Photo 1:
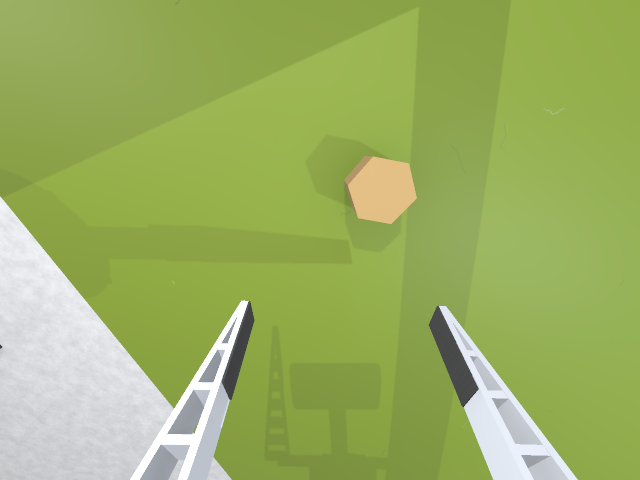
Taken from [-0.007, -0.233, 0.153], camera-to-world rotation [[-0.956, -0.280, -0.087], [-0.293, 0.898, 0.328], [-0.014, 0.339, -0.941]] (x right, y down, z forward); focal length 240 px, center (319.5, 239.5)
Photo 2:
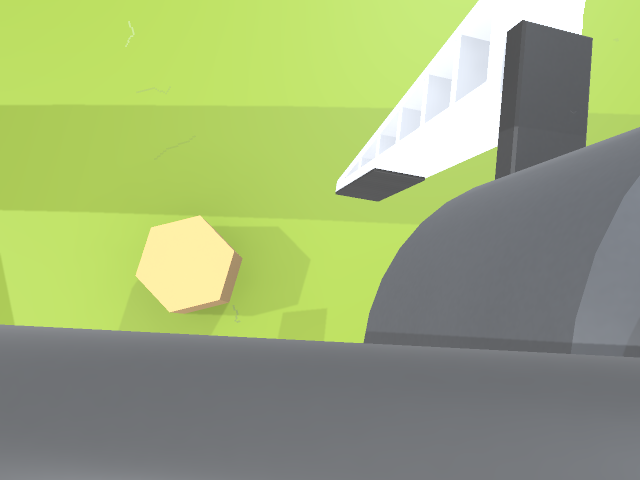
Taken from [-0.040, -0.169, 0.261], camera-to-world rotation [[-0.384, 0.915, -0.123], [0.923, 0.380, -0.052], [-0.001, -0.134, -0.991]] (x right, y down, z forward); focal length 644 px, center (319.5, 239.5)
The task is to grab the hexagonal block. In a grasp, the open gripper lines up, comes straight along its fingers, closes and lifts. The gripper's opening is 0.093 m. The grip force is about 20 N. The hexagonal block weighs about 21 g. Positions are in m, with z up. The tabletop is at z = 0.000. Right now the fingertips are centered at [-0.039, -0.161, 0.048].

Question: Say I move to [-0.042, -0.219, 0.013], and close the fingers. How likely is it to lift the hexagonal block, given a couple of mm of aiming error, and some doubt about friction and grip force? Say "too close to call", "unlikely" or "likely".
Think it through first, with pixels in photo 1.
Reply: Open fingertips: [293, 193] and [454, 197]
Their height above the table: 0.013 m
Way in: clear.
The fingers overlap it by 0.015 m from their tips.
Width at the pads: 0.035 m
Once gripped, the pads press on it about 10° from head-on.
Weight: about 21 g
Center of mass: [377, 188]
The pads can hold that.
Answer: likely
